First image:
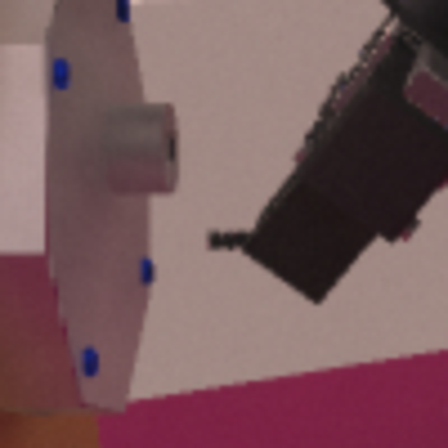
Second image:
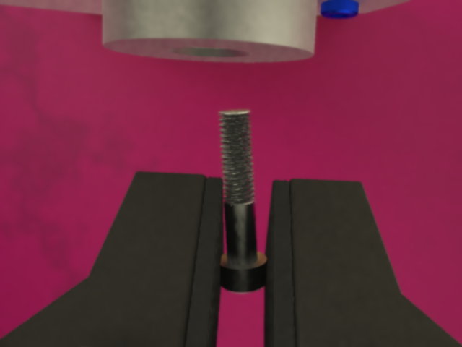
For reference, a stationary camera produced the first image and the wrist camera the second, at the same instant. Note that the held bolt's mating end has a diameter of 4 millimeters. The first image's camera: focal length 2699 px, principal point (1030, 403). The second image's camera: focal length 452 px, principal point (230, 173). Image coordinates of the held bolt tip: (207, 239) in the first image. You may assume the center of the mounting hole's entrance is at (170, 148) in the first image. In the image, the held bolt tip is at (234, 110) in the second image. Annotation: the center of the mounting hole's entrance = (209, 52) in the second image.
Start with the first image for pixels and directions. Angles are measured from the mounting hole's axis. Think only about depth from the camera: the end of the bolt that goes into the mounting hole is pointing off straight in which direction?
Toward the camera
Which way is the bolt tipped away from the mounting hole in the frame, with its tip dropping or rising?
rising
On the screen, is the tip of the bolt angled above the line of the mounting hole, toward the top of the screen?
Yes
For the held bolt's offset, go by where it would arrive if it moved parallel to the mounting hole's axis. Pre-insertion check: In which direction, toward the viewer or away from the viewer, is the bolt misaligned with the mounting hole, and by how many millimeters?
Away from the viewer, 6.1 mm
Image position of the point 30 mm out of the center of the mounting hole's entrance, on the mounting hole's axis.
(344, 147)
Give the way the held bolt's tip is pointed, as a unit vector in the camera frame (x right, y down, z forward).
[-0.97, -0.01, -0.22]
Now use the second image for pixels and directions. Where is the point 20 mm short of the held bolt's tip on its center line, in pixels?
(242, 269)
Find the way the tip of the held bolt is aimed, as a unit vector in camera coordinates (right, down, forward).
[-0.05, -0.98, -0.21]
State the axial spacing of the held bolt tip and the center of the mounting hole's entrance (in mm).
4.8 mm
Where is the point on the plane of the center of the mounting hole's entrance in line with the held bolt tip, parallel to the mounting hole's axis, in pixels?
(236, 69)
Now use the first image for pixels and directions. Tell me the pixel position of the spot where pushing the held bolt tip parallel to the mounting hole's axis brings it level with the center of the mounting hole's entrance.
(180, 240)
